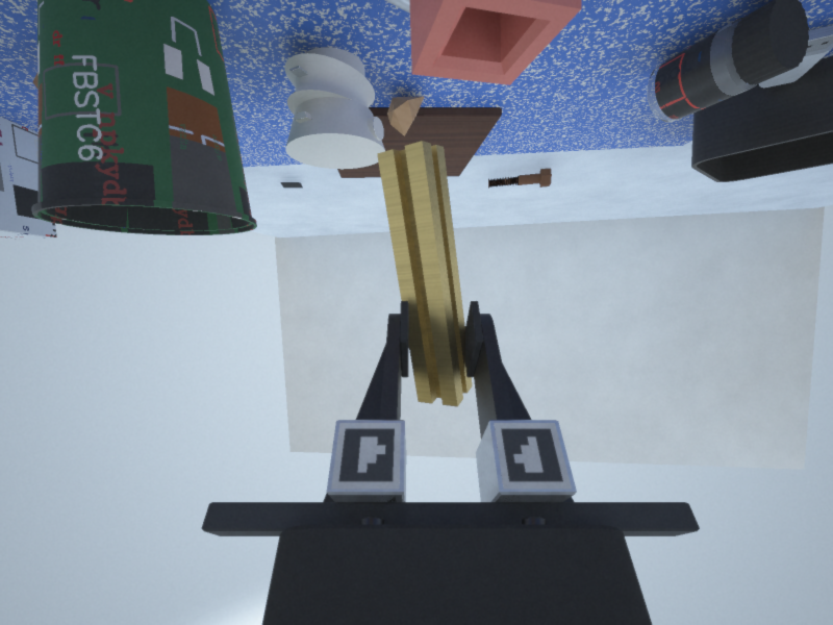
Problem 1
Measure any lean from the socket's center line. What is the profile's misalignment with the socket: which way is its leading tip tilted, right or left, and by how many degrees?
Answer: Left, 6 degrees

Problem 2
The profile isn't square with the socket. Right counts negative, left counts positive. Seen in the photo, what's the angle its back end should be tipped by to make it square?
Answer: 6°

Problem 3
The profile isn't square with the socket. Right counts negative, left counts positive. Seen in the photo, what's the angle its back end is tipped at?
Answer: -6°

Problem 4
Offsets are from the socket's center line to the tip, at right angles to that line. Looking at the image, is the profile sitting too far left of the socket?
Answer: Yes

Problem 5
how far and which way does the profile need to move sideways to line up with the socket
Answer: 20 mm right

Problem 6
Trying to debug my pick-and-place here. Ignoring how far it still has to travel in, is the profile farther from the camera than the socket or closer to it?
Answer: Farther

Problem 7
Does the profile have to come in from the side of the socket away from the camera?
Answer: Yes

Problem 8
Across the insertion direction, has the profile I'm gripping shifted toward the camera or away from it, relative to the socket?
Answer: It has shifted away from the camera.

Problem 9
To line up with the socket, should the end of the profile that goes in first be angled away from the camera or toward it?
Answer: away
